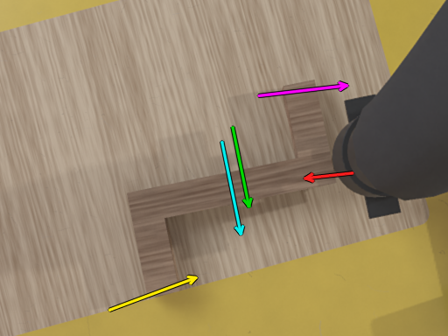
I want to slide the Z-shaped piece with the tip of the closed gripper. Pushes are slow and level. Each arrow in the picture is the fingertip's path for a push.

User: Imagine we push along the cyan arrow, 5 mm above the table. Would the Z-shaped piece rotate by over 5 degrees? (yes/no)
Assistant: no
